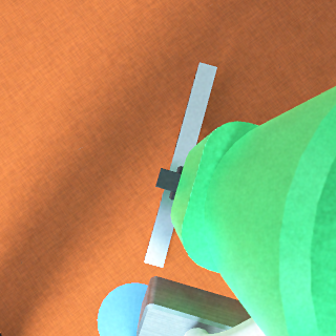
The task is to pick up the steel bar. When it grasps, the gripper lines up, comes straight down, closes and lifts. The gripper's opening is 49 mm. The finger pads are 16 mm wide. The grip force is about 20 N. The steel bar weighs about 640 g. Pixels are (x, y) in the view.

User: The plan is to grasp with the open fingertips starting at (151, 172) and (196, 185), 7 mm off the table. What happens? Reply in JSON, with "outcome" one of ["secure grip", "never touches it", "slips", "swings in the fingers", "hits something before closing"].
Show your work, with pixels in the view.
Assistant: Way in: clear.
The fingers overlap it by 14 mm from their tips.
Width at the pads: 19 mm
Once gripped, the pads press on it head-on.
Weight: about 640 g
Center of mass: (180, 162), 18 mm horizontally from the middle of where it's gripped
The pads can hold that.
Answer: {"outcome": "secure grip"}
